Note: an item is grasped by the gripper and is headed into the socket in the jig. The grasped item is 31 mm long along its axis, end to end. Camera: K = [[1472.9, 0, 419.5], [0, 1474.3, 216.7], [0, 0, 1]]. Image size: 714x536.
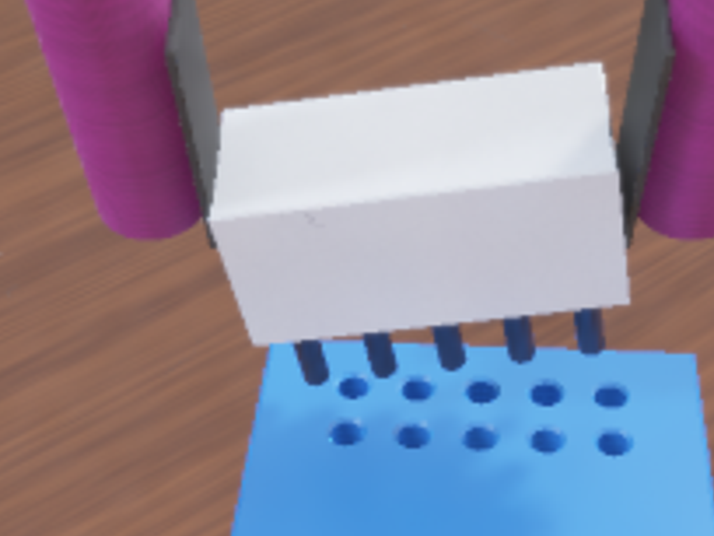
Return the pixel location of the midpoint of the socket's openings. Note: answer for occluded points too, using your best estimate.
[480, 412]

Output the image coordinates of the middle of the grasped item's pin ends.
[452, 334]

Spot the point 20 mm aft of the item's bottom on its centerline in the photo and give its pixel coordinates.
[426, 213]

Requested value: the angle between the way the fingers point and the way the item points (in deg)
16.0

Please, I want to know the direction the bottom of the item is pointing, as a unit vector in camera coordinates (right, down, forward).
[0.16, 0.71, 0.69]

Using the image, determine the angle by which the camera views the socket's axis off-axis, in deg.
45.6

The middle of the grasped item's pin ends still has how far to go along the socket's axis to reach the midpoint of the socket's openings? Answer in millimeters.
13 mm

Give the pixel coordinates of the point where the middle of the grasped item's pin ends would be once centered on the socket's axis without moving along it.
[482, 335]

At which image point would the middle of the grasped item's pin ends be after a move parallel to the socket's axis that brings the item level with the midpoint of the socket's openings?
[450, 411]

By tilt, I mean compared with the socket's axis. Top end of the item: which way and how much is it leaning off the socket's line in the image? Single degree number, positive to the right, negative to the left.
-8.5°

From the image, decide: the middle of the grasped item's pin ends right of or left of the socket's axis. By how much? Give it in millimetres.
4 mm left

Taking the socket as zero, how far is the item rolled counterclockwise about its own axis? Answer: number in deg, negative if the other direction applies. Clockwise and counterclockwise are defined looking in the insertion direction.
3.2

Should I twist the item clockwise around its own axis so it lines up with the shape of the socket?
yes

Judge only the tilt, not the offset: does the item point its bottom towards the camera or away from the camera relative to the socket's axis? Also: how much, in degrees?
7.8 degrees away

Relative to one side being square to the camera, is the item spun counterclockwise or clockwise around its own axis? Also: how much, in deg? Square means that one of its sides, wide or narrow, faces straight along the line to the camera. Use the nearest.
7.7 degrees clockwise
